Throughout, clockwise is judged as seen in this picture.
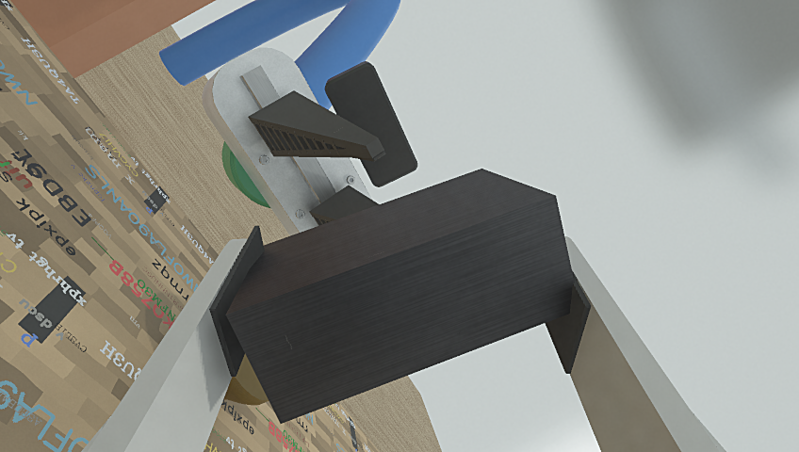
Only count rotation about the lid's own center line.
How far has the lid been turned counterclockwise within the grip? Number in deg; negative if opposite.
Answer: +17
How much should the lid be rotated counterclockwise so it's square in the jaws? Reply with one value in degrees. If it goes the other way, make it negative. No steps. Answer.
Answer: -17
